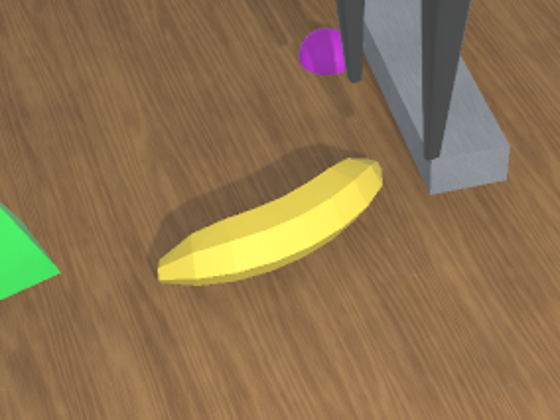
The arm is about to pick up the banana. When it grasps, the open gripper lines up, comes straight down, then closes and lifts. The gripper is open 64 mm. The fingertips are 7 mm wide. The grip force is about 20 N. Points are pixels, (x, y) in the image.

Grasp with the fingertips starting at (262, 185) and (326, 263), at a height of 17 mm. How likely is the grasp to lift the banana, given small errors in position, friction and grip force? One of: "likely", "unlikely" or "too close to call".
too close to call
